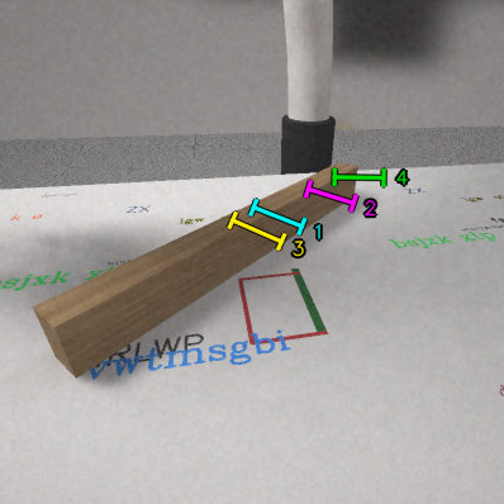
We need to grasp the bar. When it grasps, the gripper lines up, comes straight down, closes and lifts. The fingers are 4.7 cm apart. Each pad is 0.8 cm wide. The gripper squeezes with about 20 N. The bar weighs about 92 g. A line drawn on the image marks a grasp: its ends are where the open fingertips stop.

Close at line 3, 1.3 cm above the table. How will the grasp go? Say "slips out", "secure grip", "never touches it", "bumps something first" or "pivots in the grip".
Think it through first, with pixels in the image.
Open fingertips: (232, 220) and (281, 241)
Way in: clear.
The fingers overlap it by 1.7 cm from their tips.
Width at the pads: 1.9 cm
Once gripped, the pads press on it head-on.
Weight: about 92 g
Center of mass: (256, 230), 0.2 cm horizontally from the middle of where it's gripped
The pads can hold that.
Answer: secure grip
